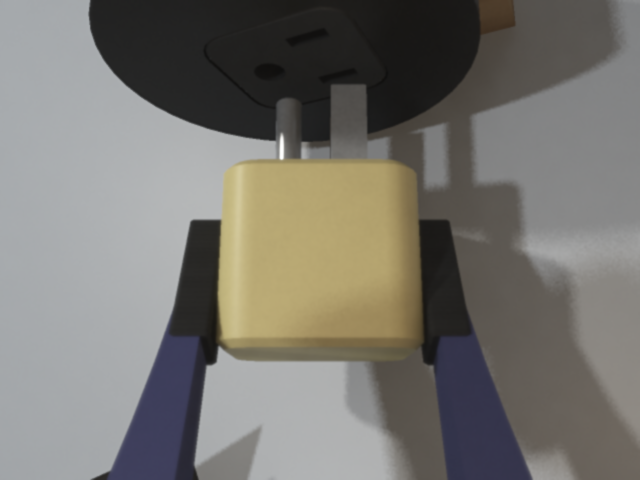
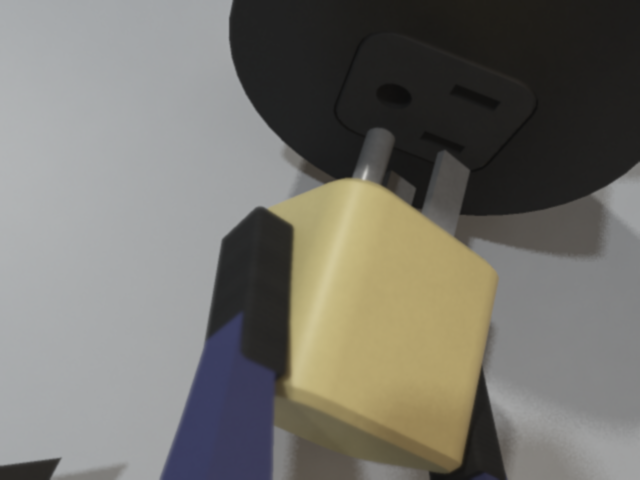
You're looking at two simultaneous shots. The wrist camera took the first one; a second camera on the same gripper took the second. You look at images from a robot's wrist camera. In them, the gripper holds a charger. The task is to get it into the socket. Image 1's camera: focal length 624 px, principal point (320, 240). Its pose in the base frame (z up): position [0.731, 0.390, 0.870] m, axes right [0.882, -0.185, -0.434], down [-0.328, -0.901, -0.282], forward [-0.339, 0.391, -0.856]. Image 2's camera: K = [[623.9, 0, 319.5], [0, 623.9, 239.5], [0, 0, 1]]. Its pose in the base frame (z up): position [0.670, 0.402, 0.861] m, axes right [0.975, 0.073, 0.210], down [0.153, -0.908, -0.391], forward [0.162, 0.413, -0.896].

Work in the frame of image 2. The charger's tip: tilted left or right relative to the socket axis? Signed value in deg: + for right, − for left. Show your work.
Tip at (406, 153)
30 mm back along its center line: (358, 315)
If it were straight, that would be at (360, 313)
The difference has a component of 2.0 px left
At about 6.73 px/mm, that's 2.0 / 6.73 = 0.3 mm
Its back end leans asin(0.3 / 30) = 1° that way, so its tip points right
So: 1
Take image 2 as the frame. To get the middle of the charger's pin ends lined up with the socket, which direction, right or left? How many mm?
1.5 mm right
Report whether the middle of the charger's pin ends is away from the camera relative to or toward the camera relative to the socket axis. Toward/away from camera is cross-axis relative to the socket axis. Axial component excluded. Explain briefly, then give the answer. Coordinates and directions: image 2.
Image 2: tip at (406, 153), socket at (428, 110)
Image 1: tip at (319, 102), socket at (298, 64)
Let g be the gap along the axis, d the offset away from image 2's camera, and s the offset to the right in image 2
s ≈ -1.5 mm
In image 2 it looks 7.9 mm out along the axis: 0.77 g + 0.64 d + 0.01 s = 7.9
In image 1 it looks 4.4 mm across the axis (right is positive): 0.63 d + 0.77 s = 4.4
Solving: g = 3.0 mm, d = 8.8 mm
So: away
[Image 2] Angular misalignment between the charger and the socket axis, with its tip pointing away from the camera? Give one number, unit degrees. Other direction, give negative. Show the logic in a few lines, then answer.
If it were straight, the charger would be seen about 54° from end-on
It's seen about 56° from end-on
Its back end leans 56 - 54 = 2° away from the camera, so its tip points toward the camera
So: -2
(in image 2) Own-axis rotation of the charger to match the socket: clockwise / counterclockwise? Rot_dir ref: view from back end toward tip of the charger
counterclockwise
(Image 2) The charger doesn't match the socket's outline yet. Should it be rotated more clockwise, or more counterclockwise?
It should be rotated more counterclockwise.
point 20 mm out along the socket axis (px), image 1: (295, 166)
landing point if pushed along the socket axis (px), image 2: (410, 140)
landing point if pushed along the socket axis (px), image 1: (320, 88)
